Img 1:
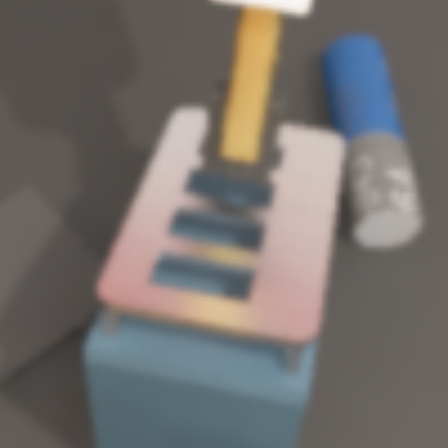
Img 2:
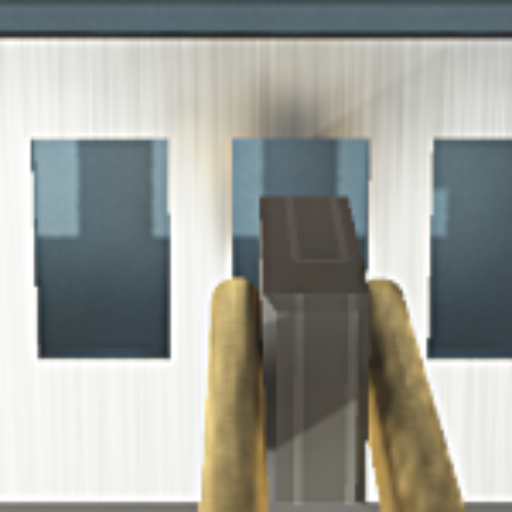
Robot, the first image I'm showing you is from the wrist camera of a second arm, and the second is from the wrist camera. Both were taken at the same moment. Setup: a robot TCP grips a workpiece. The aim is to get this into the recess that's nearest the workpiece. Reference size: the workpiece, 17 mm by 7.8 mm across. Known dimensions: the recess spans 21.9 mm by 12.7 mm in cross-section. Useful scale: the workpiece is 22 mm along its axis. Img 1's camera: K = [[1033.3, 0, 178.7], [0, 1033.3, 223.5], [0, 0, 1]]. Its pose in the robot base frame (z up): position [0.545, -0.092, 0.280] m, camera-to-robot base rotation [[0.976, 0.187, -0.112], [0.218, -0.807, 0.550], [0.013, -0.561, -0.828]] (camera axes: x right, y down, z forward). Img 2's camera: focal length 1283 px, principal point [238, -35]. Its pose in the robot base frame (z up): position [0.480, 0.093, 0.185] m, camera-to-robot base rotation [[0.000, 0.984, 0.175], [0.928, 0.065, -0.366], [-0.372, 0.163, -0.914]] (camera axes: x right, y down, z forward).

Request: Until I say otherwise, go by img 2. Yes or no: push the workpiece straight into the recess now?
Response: Yes. It's lined up and straight, so slide it straight in.
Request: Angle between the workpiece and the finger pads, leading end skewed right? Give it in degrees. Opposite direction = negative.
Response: 0
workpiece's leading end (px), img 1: [236, 172]
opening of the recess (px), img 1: [230, 187]
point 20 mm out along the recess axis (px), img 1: [240, 115]
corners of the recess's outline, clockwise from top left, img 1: [190, 166], [277, 182], [271, 209], [180, 192]
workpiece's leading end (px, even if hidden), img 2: [302, 281]
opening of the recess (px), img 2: [300, 251]
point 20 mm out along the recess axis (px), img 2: [312, 352]
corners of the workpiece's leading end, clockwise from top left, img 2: [269, 202], [336, 202], [334, 359], [268, 359]
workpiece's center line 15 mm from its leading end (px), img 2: [311, 363]
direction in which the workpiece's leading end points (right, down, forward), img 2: [0.00, -0.18, 0.98]
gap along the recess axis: 4.6 mm
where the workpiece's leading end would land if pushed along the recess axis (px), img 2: [299, 261]
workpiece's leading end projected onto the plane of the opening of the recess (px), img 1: [234, 188]
